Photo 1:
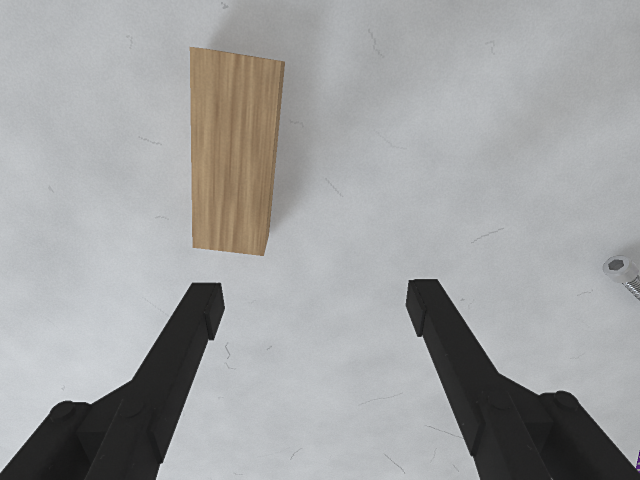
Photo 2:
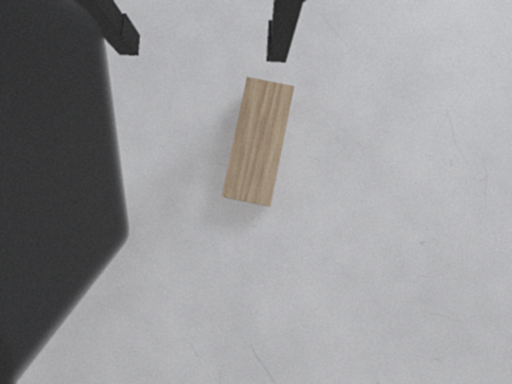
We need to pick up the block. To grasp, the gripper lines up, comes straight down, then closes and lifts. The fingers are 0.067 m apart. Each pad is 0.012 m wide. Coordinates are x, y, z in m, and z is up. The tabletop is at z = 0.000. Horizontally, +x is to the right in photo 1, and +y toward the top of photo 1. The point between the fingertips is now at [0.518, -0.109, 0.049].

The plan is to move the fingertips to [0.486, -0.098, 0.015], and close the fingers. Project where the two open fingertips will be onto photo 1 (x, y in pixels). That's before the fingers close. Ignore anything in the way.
[165, 230] and [320, 228]

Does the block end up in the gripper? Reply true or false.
true

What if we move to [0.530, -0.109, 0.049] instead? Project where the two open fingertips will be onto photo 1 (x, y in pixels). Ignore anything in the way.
[256, 295] and [439, 292]

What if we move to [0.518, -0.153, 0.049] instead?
[237, 382] and [396, 379]

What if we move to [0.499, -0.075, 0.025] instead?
[176, 184] and [352, 182]

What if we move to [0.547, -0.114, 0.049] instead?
[304, 305] and [483, 302]
